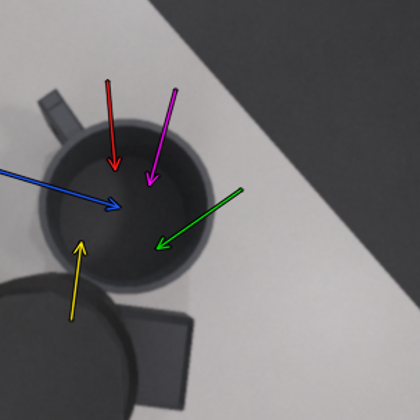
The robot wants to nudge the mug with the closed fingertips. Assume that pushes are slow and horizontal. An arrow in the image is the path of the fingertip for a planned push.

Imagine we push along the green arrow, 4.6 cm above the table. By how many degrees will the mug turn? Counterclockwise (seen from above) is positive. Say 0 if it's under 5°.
-40
